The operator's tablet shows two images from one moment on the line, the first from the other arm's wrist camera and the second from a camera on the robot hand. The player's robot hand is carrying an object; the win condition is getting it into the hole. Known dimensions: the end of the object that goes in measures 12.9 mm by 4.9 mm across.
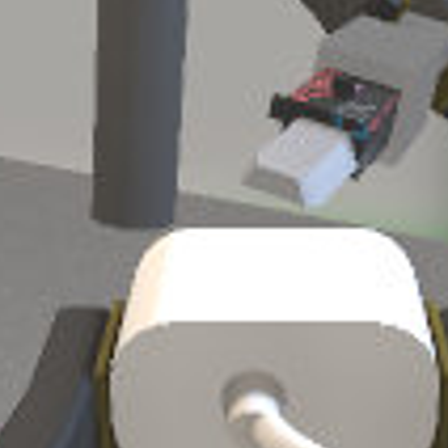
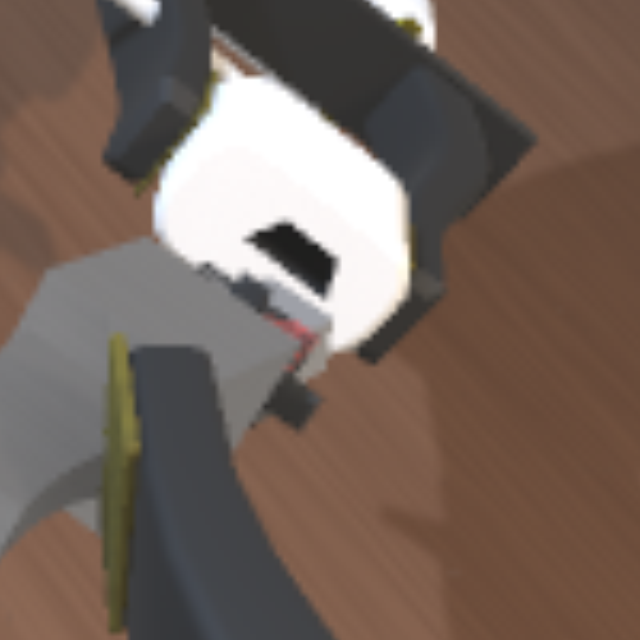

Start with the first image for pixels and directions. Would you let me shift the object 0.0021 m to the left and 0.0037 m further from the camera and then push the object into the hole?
No. Tilt the object's rear end 23° to the left and 3° further from the camera, pivoting on its tip. Twist it 10° clockwise, as seen from its rear end. Then make that move, and slide it straight in.
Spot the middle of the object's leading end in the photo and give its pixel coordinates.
x=274, y=183
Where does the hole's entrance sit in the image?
x=257, y=291
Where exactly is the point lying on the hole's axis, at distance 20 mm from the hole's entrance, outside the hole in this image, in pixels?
x=259, y=226
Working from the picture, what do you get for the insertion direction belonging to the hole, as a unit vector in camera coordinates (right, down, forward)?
[0.00, 0.50, -0.87]
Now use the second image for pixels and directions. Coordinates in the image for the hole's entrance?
x=298, y=255
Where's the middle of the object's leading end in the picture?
x=296, y=313
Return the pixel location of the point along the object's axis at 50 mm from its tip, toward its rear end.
x=111, y=395
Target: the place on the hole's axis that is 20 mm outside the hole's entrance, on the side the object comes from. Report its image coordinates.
x=292, y=322
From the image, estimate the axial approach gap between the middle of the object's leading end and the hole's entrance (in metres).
0.0266 m
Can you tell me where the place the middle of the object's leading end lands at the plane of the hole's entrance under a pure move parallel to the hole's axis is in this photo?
x=304, y=223
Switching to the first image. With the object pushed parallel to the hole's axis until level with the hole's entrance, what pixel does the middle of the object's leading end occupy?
x=275, y=264
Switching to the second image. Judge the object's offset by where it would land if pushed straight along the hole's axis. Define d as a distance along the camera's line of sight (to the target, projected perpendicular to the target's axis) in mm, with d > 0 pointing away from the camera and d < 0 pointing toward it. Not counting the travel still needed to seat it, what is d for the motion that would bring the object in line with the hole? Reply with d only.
4.2
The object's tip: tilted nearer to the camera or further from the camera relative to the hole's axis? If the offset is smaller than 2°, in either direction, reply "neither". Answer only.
Further
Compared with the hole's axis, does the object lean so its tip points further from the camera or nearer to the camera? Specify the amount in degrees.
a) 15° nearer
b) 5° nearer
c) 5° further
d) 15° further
d
